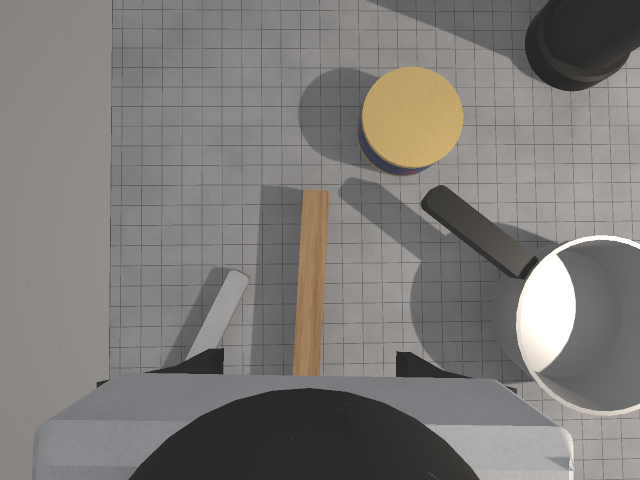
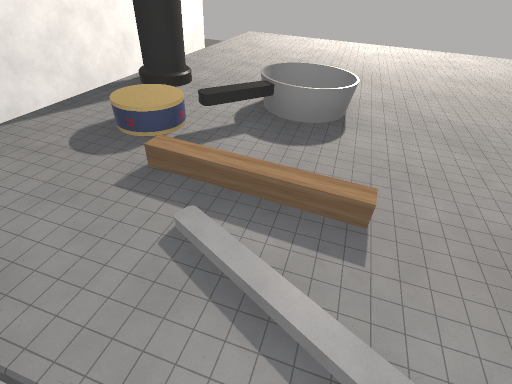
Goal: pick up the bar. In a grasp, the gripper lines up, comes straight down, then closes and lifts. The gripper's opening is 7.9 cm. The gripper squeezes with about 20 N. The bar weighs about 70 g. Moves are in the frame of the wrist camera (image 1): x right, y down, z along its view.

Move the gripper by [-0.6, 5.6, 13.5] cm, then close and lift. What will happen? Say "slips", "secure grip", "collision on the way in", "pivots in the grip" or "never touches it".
secure grip

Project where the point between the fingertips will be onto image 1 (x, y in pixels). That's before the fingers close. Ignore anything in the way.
[308, 367]

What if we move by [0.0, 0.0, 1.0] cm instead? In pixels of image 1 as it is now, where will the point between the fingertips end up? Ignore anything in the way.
[310, 358]

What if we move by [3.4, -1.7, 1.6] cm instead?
[376, 321]
